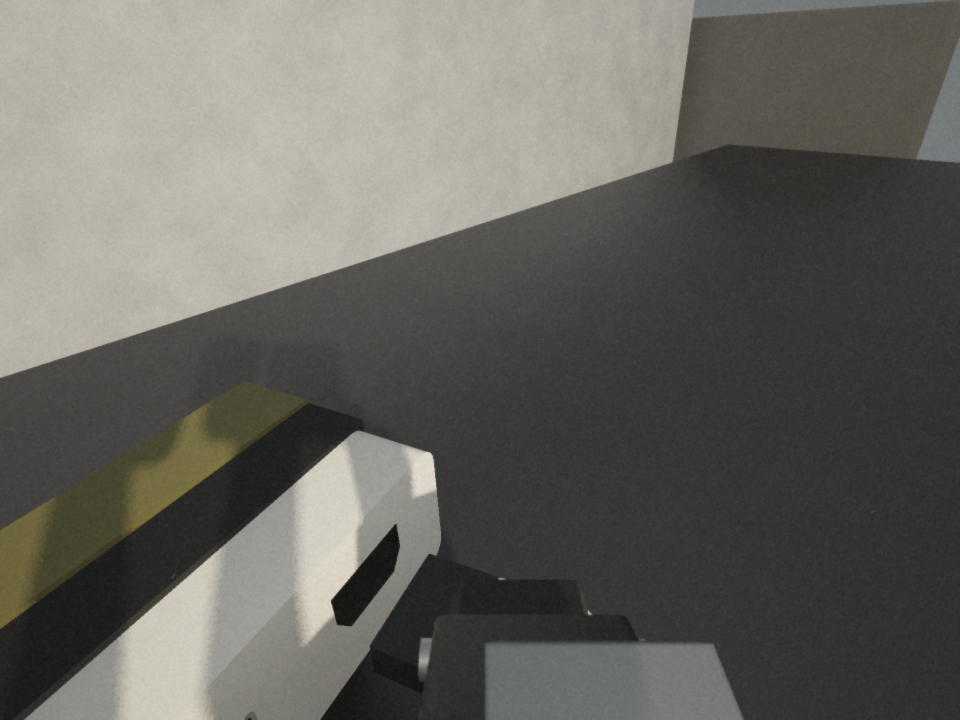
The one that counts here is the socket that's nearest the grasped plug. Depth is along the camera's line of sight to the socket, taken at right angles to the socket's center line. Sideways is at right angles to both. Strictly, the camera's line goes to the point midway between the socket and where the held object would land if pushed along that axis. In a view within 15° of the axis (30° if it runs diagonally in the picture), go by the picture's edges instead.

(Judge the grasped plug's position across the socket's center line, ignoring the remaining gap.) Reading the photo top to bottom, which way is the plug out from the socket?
Toward the bottom

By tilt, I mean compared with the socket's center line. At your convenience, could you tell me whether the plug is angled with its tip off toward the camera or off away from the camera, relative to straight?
Toward

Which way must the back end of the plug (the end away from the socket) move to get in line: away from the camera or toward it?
Toward it

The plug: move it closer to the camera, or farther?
Farther

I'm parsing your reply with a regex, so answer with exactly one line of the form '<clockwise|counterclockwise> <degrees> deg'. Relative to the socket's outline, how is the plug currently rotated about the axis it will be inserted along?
clockwise 2 deg

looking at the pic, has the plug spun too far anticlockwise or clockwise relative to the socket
clockwise

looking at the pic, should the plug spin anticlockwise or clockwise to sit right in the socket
anticlockwise

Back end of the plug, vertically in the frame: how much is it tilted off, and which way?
3°, up

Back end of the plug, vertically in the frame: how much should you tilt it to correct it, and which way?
3°, down
